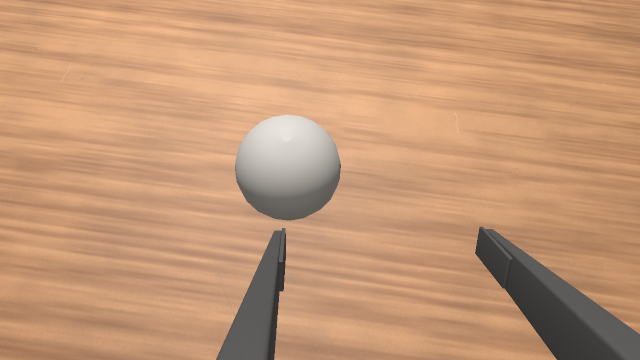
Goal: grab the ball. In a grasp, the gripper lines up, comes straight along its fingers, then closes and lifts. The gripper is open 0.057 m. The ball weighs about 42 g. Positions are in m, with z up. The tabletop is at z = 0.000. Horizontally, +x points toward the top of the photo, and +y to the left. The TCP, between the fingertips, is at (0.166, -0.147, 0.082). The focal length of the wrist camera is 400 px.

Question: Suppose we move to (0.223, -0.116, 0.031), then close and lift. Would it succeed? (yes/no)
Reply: yes
